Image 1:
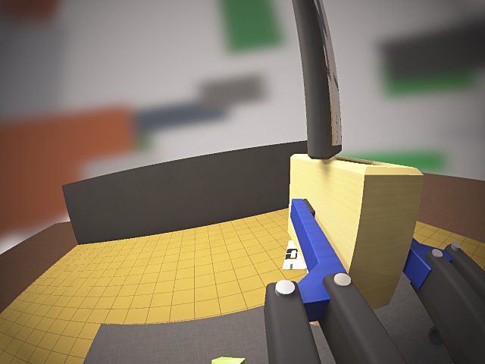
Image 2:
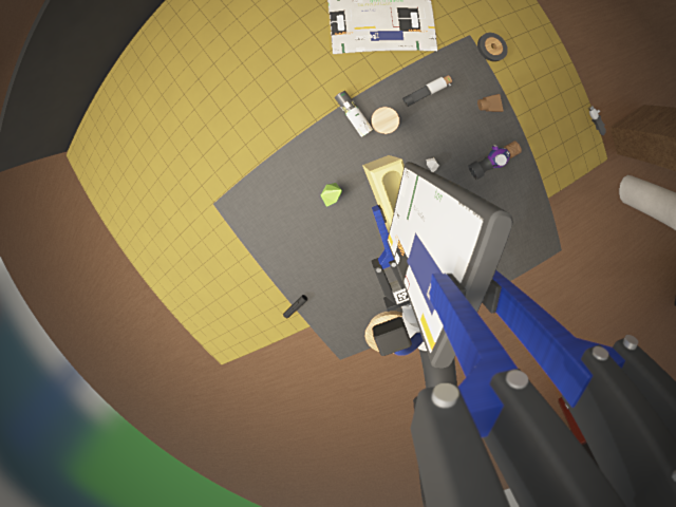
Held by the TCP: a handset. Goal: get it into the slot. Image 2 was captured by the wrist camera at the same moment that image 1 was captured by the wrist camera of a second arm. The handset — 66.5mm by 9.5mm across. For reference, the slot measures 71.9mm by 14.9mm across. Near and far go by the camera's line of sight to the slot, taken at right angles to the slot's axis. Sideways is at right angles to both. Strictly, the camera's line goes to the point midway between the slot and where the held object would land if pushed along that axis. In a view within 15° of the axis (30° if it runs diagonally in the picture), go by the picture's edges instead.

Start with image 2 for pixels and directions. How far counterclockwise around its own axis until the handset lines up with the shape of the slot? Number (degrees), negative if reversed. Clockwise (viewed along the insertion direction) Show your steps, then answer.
Across its tip, its midline runs from [392, 242] to [410, 163]
Matched to the slot, that would run from [413, 240] to [387, 165]
So it's rolled about 32° clockwise
Answer: 32
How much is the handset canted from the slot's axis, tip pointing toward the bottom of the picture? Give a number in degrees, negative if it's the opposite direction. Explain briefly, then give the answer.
Tip at [401, 204]
50 mm back along its center line: [417, 226]
If it were straight, that would be at [420, 223]
The difference has a component of 2.3 px toward the bottom of the picture
At about 1.61 px/mm, that's 2.3 / 1.61 = 1.4 mm
Its back end leans asin(1.4 / 50) = 2° that way, so its tip points toward the top of the picture
Answer: -2
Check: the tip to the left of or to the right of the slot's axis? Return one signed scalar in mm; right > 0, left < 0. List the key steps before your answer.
Tip at [401, 204], slot at [405, 215]
Gap along the axis ≈ 1.2 mm
Pushed straight in, it lands at [400, 204]
Its miss has a component of 4.8 px left
Scale that way ≈ 1.25 px/mm
Offset = 4.8 / 1.25 = 3.8 mm
Answer: -3.8
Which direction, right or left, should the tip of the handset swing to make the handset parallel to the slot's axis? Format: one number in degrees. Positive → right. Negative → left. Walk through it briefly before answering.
Tip at [401, 204]
50 mm back along its center line: [417, 226]
If it were straight, that would be at [420, 223]
The difference has a component of 2.4 px left
At about 1.58 px/mm, that's 2.4 / 1.58 = 1.5 mm
Its back end leans asin(1.5 / 50) = 2° that way, so its tip points right
Answer: -2
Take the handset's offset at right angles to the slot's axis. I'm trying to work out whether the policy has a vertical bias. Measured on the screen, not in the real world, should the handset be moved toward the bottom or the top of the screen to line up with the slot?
Bottom
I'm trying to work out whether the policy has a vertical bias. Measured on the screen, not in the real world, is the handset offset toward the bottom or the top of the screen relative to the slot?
Top
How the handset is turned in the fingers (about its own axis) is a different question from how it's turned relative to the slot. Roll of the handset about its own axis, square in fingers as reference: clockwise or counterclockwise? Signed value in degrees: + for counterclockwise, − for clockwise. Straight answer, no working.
-11
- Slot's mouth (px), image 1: [337, 158]
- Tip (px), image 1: [329, 154]
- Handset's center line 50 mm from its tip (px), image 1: [322, 61]
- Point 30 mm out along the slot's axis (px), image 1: [336, 95]
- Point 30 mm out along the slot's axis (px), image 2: [415, 226]
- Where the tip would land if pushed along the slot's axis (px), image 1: [329, 156]
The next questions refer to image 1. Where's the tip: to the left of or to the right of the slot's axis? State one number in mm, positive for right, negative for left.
-4.3
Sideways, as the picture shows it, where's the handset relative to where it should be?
Too far left
